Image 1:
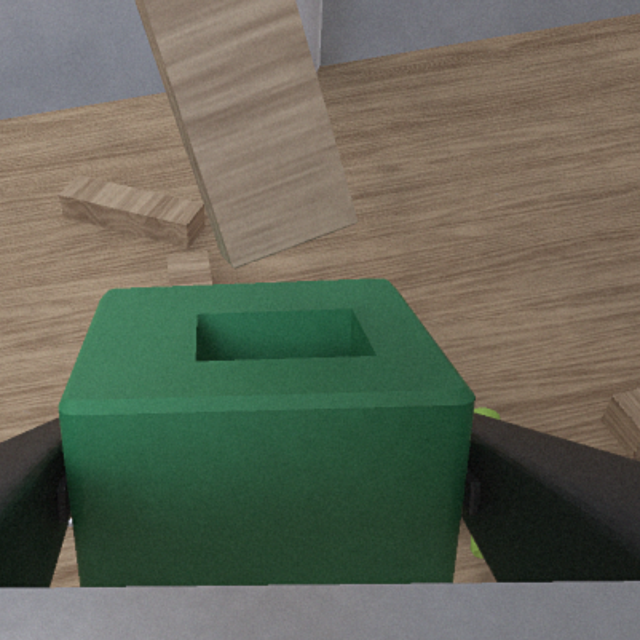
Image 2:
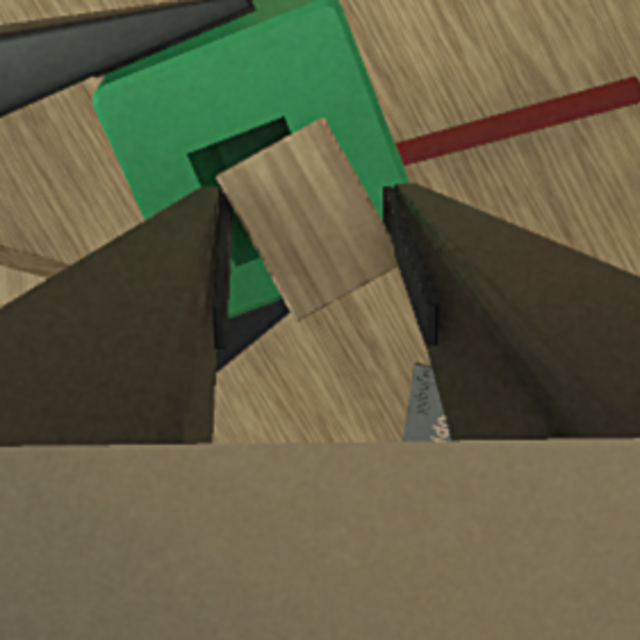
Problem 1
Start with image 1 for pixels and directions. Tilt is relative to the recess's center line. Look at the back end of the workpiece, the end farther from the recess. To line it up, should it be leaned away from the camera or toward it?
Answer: Toward it
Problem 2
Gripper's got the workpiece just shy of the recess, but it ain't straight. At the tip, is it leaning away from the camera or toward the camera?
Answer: Toward
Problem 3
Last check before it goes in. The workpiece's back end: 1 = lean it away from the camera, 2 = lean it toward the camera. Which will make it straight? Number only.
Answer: 2
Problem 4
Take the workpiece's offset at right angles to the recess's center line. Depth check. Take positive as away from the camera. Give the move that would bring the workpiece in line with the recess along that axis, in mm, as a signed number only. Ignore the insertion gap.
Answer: -7.5
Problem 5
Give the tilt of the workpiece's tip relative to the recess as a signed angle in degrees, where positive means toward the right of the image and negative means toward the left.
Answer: +17.5°
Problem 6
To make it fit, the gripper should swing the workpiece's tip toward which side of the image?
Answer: Left
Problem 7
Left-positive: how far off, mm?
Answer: -0.9 mm
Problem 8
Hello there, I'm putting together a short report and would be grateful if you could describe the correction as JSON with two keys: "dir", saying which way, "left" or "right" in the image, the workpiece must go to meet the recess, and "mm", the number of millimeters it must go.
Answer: {"dir": "left", "mm": 0.9}
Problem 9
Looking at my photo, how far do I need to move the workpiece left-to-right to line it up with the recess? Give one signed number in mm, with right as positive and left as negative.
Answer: -0.9 mm
